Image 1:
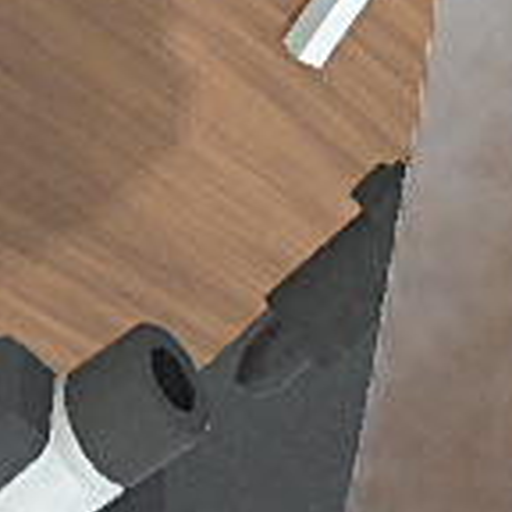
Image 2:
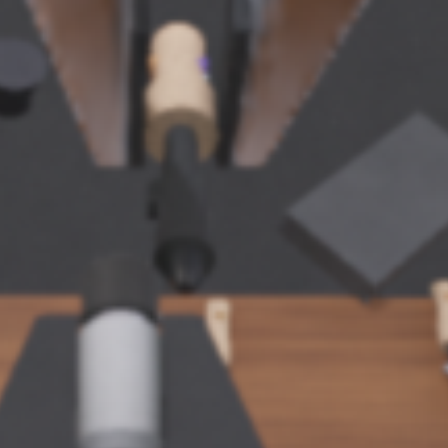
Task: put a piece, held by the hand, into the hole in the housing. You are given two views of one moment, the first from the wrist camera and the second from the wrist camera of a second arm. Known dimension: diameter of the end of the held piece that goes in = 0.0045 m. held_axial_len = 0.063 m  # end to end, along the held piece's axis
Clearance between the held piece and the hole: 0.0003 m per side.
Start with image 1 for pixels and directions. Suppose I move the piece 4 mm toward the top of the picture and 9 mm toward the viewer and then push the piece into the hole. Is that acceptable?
No. Swing the piece's tail end 10 deg toward the bottom of the picture and 16 deg toward the viewer, pivoting on its tip. Then make that move, and push it straight in.
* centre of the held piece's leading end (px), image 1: (243, 386)
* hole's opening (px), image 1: (173, 377)
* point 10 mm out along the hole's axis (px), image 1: (275, 307)
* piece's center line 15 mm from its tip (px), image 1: (375, 255)
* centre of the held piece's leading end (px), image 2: (185, 289)
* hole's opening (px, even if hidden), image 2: (120, 274)
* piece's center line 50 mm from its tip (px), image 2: (179, 86)
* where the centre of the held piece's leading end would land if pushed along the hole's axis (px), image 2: (185, 294)
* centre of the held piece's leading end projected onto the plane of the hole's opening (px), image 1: (236, 391)
